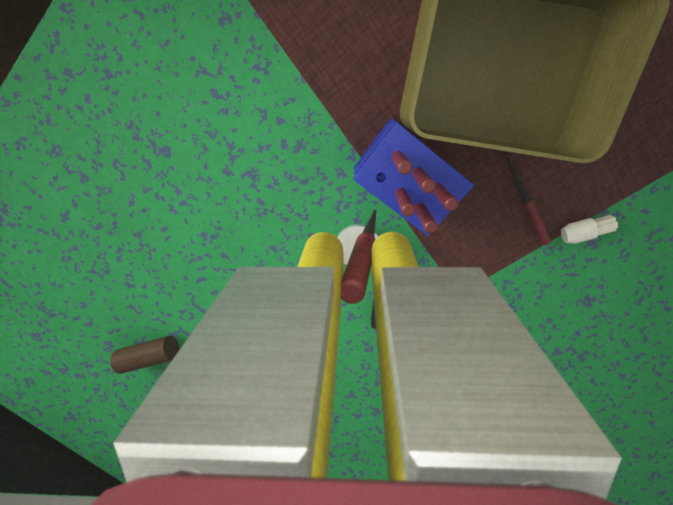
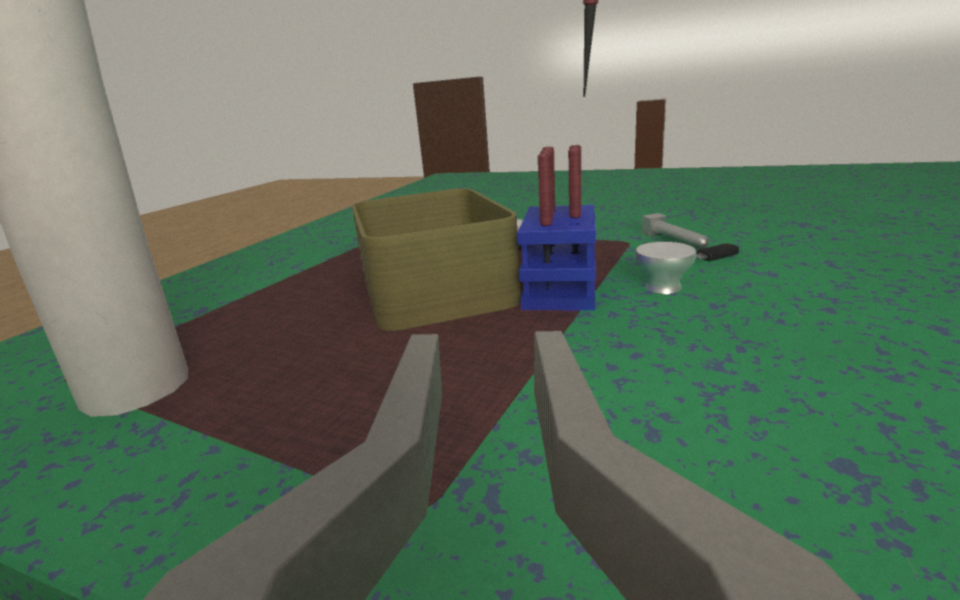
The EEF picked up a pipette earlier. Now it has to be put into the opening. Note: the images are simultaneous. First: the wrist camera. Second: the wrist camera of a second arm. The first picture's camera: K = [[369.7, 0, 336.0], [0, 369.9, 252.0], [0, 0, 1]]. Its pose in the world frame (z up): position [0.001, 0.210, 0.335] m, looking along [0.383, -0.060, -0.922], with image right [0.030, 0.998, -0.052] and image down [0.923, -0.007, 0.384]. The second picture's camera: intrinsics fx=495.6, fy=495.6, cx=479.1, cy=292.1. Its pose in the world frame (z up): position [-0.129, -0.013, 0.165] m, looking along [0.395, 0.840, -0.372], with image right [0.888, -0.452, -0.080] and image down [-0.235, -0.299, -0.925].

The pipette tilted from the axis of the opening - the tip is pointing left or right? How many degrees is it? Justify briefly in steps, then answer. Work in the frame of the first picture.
Tip at (375, 210)
50 mm back along its center line: (364, 247)
If it were straight, that would be at (381, 248)
The difference has a component of 16.9 px left
At about 2.73 px/mm, that's 16.9 / 2.73 = 6.2 mm
Its back end leans asin(6.2 / 50) = 7° that way, so its tip points right
So: Right, 7 degrees
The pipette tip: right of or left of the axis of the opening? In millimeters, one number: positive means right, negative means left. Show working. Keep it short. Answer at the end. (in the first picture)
Tip at (375, 210), opening at (380, 177)
Gap along the axis ≈ 71.5 mm
Pushed straight in, it lands at (370, 180)
Its miss has a component of 10.3 px left
Scale that way ≈ 1.5 px/mm
Offset = 10.3 / 1.5 = 6.9 mm
So: -6.9
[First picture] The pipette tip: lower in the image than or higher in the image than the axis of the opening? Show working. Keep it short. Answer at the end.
Tip at (375, 210), opening at (380, 177)
Gap along the axis ≈ 71.5 mm
Pushed straight in, it lands at (370, 180)
Its miss has a component of 3.2 px down in the image
Scale that way ≈ 1.5 px/mm
Offset = 3.2 / 1.5 = 2.1 mm
So: Lower
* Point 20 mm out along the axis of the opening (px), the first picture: (382, 184)
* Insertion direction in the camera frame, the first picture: [0.05, -0.38, 0.92]
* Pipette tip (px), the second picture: (584, 97)
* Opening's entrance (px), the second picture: (574, 224)
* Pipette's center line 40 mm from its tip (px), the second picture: (589, 12)
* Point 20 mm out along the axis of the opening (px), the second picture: (574, 191)
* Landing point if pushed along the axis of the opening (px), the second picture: (584, 225)
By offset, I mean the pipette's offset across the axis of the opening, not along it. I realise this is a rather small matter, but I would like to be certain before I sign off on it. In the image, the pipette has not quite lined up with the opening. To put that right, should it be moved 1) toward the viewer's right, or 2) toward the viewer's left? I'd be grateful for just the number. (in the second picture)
2
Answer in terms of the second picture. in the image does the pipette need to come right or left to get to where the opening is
left
